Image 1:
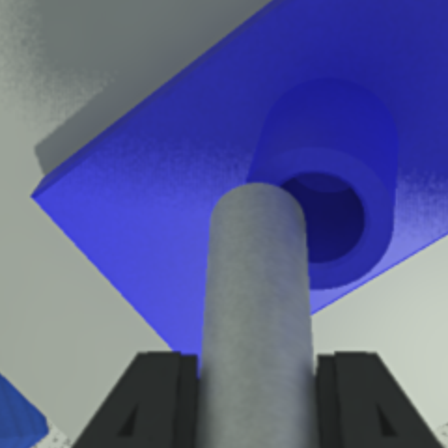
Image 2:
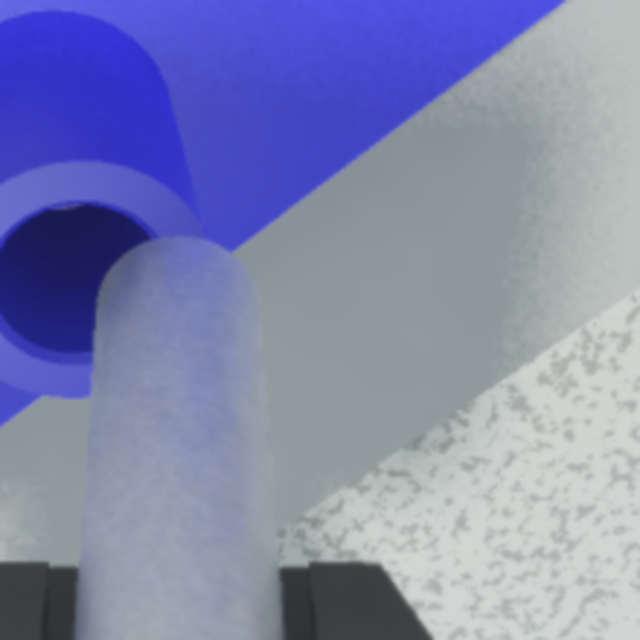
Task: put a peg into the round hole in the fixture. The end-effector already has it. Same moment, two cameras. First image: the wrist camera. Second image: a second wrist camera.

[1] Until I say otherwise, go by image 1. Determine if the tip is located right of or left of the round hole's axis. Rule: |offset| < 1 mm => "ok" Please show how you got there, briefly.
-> Tip at (257, 221), round hole at (315, 221)
Gap along the axis ≈ 2.3 mm
Pushed straight in, it lands at (259, 213)
Its miss has a component of 55.9 px left
Scale that way ≈ 8.08 px/mm
Offset = 55.9 / 8.08 = 6.9 mm
Answer: Left
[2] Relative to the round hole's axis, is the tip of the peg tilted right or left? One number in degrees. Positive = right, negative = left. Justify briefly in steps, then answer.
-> Tip at (257, 221)
30 mm back along its center line: (257, 375)
If it were straight, that would be at (219, 358)
The difference has a component of 40.7 px right
At about 9.98 px/mm, that's 40.7 / 9.98 = 4.1 mm
Its back end leans asin(4.1 / 30) = 8° that way, so its tip points left
Answer: -8
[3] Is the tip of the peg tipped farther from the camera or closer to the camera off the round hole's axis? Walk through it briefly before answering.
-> If it were straight, the peg would be seen about 28° from end-on
It's seen about 30° from end-on
Its back end leans 30 - 28 = 2° farther from the camera, so its tip points closer to the camera
Answer: Closer
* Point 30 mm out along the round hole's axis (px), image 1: (290, 356)
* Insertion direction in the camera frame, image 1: [0.13, -0.60, 0.79]
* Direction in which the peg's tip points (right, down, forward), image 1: [0.00, -0.65, 0.76]
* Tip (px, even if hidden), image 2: (178, 304)
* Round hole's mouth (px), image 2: (78, 285)
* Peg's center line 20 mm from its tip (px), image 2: (178, 463)
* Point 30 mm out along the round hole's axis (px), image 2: (122, 559)
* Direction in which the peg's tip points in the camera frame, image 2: [0.00, -0.65, 0.76]
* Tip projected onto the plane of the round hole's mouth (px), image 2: (174, 287)
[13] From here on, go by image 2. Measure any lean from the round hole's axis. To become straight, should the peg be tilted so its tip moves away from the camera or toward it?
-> It should be tilted so its tip moves toward the camera.
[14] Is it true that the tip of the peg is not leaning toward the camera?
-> Yes
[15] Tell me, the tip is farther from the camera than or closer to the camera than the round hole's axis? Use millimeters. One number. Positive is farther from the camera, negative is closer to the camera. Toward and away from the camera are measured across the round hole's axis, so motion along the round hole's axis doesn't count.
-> 1.7
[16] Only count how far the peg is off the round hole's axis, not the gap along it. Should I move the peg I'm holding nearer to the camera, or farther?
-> I should move it nearer.
